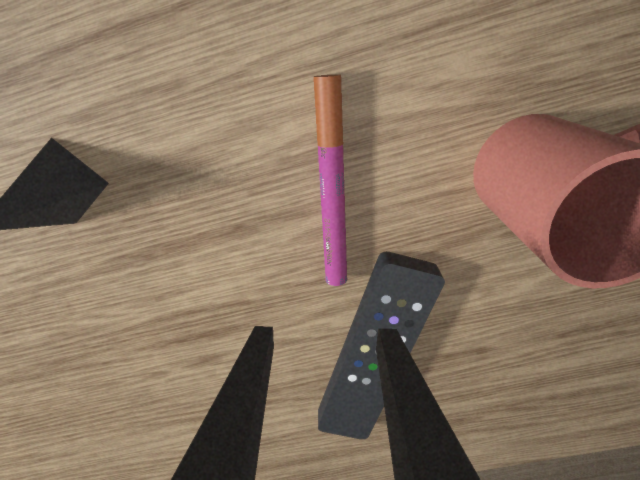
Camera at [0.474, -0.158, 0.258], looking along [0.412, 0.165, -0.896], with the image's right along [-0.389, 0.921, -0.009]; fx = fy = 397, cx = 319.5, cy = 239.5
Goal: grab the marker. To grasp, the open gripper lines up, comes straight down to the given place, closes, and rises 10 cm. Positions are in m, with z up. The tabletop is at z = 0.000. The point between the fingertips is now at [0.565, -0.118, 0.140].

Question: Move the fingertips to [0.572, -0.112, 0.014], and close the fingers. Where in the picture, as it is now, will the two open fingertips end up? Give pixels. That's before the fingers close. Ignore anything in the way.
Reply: [300, 222] and [358, 223]

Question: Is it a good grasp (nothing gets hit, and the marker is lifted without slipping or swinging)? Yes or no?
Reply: No
